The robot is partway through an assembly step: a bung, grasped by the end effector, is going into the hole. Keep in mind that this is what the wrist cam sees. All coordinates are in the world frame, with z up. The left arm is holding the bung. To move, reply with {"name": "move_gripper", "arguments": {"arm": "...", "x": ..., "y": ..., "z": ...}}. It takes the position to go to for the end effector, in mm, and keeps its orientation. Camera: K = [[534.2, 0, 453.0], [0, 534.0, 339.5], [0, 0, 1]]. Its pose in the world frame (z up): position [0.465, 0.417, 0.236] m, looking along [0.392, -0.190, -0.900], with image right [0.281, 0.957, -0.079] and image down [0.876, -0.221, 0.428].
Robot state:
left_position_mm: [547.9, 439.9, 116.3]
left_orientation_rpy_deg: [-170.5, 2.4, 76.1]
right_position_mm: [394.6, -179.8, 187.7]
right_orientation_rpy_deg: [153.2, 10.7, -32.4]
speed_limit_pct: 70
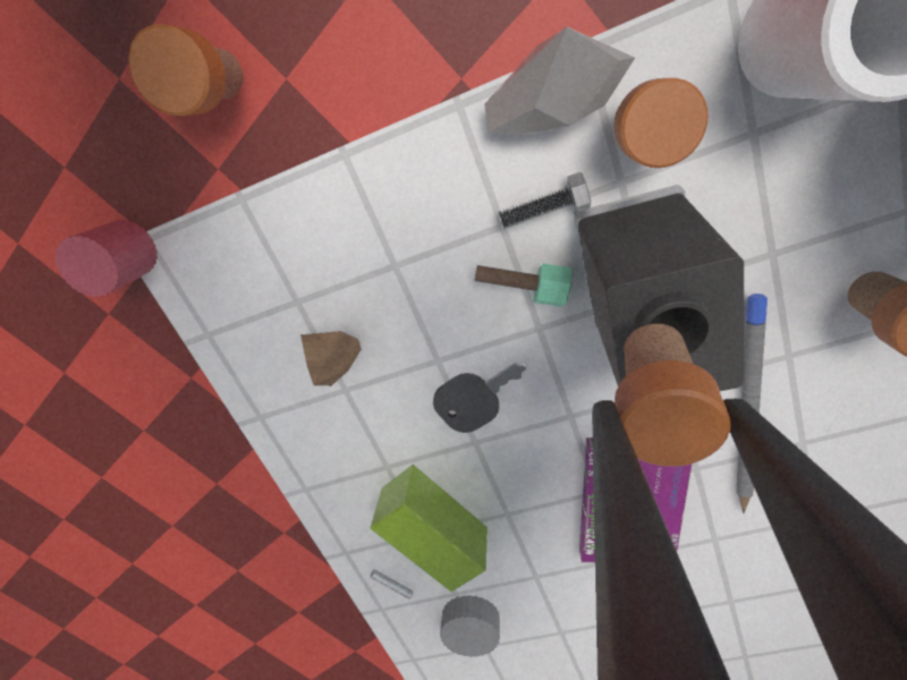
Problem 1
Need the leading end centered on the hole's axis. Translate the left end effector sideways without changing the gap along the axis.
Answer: {"name": "move_gripper", "arguments": {"arm": "left", "x": 548.6, "y": 447.7, "z": 116.2}}
